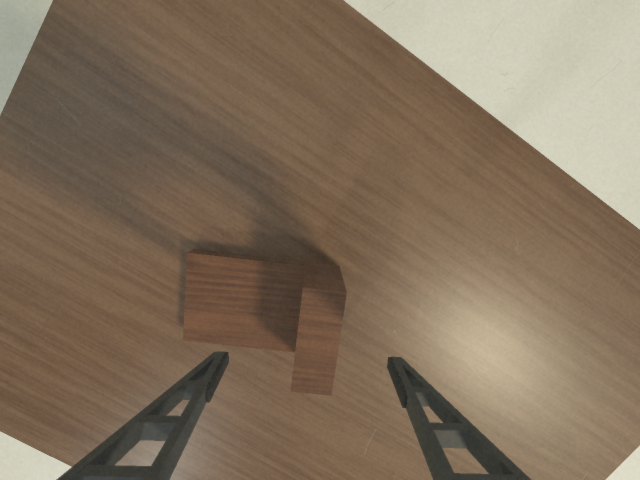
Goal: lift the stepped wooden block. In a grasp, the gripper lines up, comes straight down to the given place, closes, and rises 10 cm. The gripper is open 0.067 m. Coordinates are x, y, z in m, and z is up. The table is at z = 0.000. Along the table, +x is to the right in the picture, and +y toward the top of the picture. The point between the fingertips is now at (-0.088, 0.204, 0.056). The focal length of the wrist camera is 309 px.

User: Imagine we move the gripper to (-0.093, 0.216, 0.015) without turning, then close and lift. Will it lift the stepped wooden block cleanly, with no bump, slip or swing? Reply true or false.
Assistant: true

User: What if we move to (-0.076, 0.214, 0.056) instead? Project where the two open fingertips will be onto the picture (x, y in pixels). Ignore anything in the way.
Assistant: (257, 333) and (417, 339)
